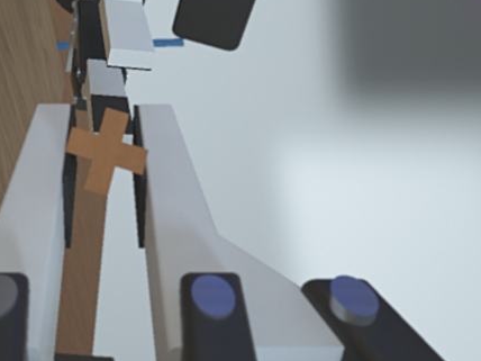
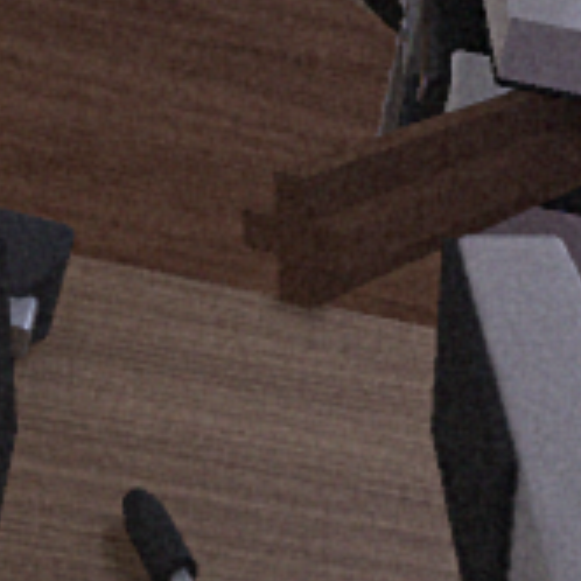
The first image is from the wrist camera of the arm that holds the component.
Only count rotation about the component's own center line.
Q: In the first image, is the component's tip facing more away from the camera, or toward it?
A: Away
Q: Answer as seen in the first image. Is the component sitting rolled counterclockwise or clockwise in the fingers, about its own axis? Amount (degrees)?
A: 16° clockwise
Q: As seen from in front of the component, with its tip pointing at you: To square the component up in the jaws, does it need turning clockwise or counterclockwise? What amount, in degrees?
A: 16° clockwise
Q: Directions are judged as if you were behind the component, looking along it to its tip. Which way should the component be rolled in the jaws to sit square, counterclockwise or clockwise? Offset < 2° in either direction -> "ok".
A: Counterclockwise
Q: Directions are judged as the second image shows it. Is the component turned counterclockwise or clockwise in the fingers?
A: Counterclockwise
